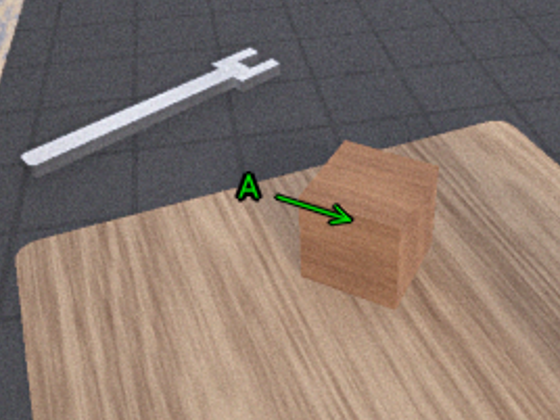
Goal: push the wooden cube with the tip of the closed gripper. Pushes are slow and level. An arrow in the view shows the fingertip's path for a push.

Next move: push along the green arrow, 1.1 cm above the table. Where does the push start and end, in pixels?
From (277, 196) to (349, 219)

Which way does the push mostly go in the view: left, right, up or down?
right

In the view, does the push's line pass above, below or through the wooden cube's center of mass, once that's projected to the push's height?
Above it

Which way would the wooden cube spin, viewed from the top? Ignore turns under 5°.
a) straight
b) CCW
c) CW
c
